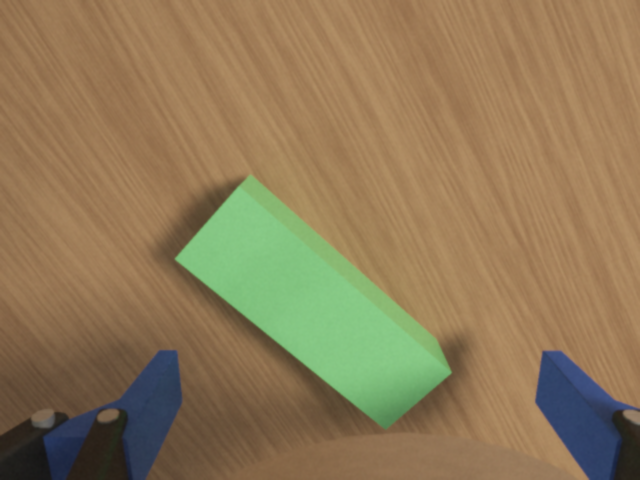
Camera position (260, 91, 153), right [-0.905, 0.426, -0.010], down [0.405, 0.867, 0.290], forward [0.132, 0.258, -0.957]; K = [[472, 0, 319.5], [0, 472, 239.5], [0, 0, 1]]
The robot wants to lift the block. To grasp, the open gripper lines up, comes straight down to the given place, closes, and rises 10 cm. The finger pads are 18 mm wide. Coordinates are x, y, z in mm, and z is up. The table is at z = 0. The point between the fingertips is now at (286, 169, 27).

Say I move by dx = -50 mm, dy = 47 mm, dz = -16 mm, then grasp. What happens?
A finger hits the block on the way in.
